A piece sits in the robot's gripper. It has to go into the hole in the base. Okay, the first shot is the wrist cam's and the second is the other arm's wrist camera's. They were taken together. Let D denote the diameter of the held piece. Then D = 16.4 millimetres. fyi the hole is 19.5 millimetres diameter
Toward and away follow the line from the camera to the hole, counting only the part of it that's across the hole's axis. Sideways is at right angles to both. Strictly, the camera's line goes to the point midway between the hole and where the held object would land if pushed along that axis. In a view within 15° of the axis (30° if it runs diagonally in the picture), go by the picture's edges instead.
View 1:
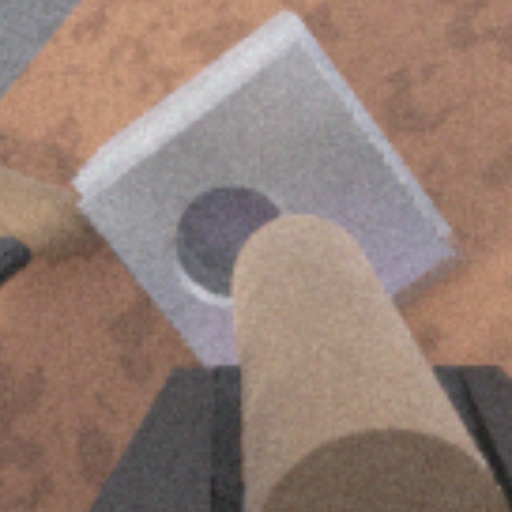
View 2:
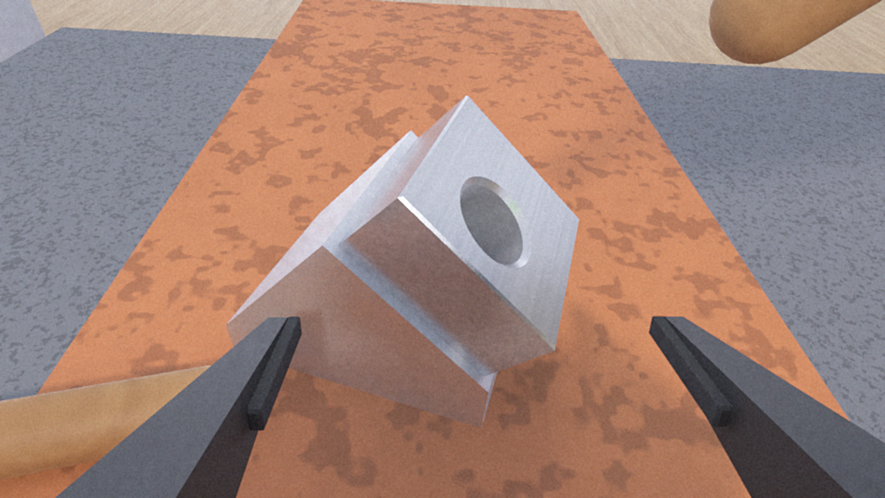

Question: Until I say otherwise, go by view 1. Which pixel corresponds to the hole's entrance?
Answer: [232, 243]

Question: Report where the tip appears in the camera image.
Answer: [296, 267]

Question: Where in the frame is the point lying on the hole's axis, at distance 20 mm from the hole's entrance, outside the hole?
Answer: [233, 272]

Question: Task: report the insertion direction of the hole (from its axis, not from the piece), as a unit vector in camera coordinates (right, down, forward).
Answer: [-0.03, -0.20, 0.98]

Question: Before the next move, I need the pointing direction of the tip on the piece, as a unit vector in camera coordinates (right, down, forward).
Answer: [-0.04, -0.20, 0.98]

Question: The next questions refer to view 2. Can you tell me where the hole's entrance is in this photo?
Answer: [497, 221]

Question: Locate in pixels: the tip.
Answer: [716, 43]

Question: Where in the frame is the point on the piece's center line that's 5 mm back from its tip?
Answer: [746, 23]

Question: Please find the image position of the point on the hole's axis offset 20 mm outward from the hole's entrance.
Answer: [573, 173]

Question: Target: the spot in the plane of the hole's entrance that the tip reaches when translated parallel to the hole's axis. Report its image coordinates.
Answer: [502, 187]

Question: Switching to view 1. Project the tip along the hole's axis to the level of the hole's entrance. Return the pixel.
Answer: [278, 196]

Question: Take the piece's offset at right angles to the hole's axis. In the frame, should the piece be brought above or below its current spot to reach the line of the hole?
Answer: Below

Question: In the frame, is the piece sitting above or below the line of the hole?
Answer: Above

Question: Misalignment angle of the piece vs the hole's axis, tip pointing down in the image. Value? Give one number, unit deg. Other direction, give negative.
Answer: 0

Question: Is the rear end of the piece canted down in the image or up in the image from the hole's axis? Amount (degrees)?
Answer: 0°

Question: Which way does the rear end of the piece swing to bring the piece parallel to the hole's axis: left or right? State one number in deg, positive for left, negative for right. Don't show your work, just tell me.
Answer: 1

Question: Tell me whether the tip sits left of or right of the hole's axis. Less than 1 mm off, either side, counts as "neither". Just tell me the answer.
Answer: Right

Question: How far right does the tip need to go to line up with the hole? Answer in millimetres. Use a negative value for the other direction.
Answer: -7.8
